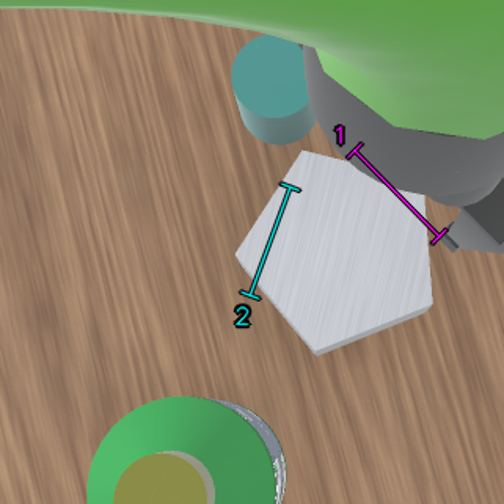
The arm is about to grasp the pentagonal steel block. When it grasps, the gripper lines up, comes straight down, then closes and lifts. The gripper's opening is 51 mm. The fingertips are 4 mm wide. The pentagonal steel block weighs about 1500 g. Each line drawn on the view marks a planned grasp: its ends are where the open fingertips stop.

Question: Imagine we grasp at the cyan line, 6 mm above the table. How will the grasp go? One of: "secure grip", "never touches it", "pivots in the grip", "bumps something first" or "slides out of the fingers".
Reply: bumps something first
